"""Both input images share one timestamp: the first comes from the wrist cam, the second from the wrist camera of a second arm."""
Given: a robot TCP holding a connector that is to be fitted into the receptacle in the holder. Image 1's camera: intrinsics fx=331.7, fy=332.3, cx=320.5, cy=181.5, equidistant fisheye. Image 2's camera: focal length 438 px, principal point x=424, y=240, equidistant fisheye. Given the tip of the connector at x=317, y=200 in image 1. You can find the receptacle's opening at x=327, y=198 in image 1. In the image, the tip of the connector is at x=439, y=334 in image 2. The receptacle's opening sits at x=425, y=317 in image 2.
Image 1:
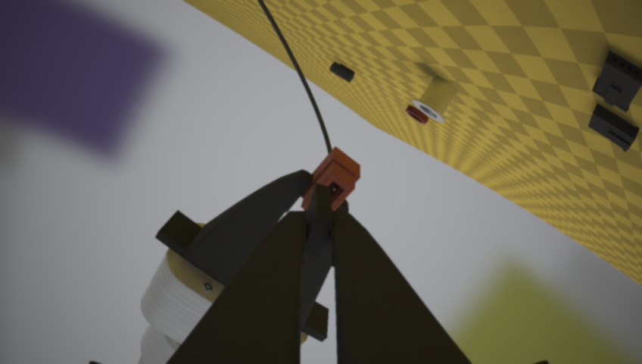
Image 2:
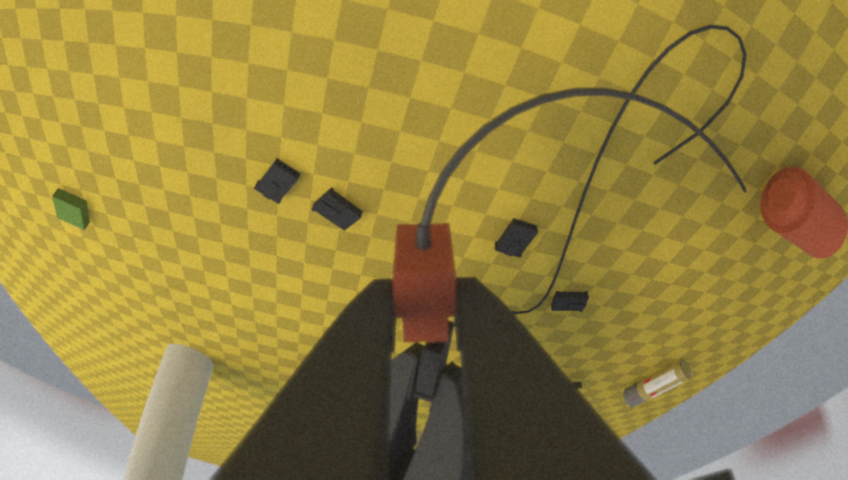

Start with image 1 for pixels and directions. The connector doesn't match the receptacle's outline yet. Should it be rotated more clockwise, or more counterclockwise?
It should be rotated more clockwise.

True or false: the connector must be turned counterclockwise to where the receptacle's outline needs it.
False

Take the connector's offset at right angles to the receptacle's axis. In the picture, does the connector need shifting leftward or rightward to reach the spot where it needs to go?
It needs shifting rightward.

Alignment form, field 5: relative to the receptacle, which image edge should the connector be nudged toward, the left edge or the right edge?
Right edge

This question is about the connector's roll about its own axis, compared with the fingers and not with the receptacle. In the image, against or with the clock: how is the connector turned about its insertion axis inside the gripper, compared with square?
with the clock

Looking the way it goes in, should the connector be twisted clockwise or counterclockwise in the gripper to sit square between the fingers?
It should be twisted counterclockwise in the gripper.

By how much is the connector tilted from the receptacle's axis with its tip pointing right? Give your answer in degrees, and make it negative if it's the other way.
-7

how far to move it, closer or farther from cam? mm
farther, 2.2 mm

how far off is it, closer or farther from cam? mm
closer, 2.2 mm
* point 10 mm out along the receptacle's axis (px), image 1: x=324, y=211
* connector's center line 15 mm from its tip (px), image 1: x=317, y=223
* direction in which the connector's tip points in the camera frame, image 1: [-0.01, -0.48, 0.88]
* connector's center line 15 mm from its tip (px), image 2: x=433, y=367
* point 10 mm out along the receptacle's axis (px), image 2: x=425, y=342
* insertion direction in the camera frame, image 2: [-0.02, -0.86, -0.51]
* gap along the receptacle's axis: 0.72 cm
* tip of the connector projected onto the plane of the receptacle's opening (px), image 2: x=439, y=316
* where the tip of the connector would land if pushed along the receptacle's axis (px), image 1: x=319, y=192
